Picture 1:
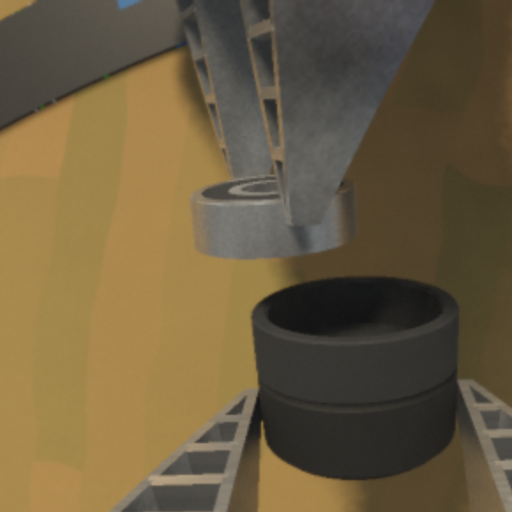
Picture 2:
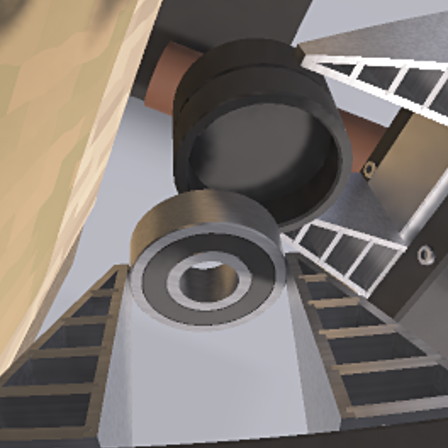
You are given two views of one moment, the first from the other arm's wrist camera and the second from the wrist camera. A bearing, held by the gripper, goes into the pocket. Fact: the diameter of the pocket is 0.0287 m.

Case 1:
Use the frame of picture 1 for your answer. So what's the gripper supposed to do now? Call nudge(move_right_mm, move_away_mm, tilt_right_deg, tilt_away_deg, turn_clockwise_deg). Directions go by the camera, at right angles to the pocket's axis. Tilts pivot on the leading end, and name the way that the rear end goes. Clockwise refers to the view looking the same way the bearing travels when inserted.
nudge(12.6, -8.1, 0, 2, 0)
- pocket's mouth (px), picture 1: (354, 304)
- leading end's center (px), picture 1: (275, 236)
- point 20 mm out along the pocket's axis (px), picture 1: (351, 182)
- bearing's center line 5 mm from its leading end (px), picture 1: (273, 207)
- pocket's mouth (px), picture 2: (264, 171)
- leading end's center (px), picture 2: (205, 248)
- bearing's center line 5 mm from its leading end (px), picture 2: (207, 268)
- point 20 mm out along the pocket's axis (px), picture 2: (278, 244)
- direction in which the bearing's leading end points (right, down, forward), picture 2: [-0.11, -0.72, 0.69]
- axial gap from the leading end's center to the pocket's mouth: 10.4 mm
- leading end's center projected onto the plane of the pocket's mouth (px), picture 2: (203, 212)
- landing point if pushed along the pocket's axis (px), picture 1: (279, 294)
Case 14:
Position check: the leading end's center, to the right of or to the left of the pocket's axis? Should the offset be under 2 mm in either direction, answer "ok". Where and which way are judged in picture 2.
left
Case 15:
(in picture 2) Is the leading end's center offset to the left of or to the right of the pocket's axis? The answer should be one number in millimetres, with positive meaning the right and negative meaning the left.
-12.5
